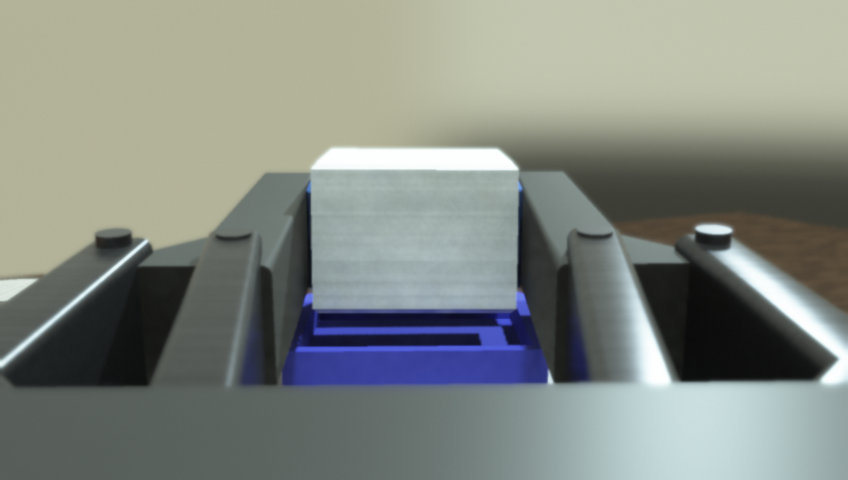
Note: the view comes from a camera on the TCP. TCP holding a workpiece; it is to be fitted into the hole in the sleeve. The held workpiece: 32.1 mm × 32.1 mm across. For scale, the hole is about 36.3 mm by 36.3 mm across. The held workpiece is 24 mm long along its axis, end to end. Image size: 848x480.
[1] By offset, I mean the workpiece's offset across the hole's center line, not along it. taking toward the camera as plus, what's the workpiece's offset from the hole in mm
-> -2.9 mm
